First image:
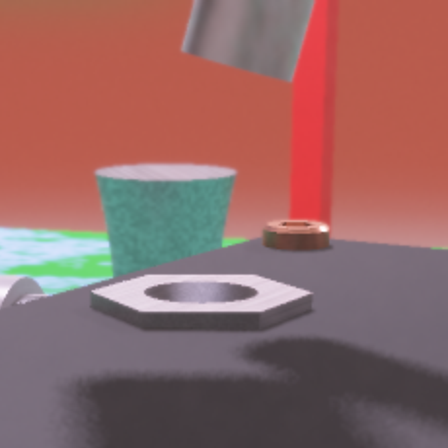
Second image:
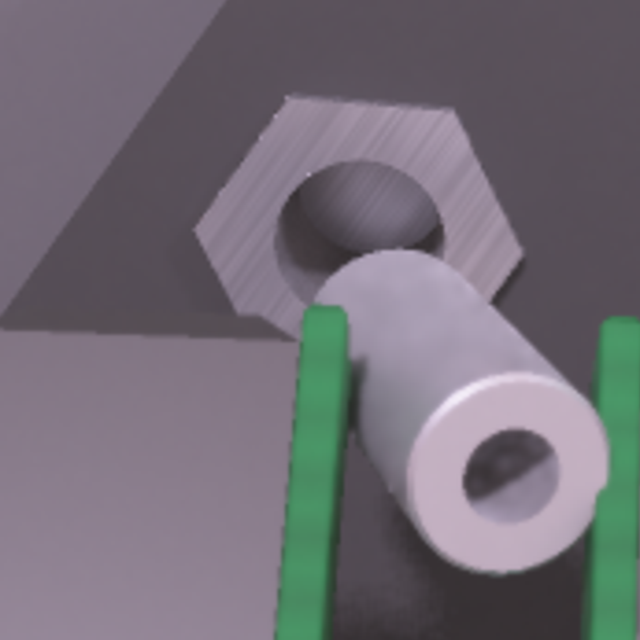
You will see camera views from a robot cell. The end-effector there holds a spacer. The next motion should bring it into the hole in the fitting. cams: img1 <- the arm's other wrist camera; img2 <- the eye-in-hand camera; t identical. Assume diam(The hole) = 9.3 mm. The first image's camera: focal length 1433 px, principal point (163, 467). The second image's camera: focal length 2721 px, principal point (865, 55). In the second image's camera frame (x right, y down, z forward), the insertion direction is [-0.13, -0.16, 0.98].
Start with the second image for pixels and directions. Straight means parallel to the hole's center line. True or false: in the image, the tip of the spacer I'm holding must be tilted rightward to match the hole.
True
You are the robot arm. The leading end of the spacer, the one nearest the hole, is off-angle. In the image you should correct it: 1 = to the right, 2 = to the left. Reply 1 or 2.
1
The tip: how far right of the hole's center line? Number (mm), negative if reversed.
2.5
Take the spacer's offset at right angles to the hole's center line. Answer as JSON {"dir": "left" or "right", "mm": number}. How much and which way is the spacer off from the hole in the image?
{"dir": "right", "mm": 2.5}
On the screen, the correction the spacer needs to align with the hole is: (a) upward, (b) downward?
(a) upward
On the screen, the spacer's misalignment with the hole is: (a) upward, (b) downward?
(b) downward
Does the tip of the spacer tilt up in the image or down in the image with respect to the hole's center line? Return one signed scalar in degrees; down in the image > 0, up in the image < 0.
-1
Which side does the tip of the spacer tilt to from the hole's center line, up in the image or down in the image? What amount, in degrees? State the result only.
Up, 1°
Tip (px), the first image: (236, 66)
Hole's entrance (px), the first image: (201, 291)
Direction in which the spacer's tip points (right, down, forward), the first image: [-0.26, 0.92, 0.30]
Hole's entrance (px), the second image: (360, 242)
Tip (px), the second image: (392, 335)
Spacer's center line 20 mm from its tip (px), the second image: (496, 458)
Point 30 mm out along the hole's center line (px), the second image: (322, 395)
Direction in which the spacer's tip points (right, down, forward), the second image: [-0.38, -0.17, 0.91]
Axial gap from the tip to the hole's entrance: 17.7 mm
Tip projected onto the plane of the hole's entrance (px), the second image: (406, 252)
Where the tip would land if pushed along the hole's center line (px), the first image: (233, 293)
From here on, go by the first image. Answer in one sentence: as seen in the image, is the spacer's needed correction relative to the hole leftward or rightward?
Its needed correction is leftward.
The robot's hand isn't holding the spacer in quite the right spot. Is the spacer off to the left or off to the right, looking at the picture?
It's off to the right.
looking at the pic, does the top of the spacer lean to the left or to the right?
right
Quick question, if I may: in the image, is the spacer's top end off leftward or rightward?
It is off 15° rightward.
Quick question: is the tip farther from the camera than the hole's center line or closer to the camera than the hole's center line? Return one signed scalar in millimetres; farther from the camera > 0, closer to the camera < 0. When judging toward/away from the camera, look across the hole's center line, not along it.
-0.4
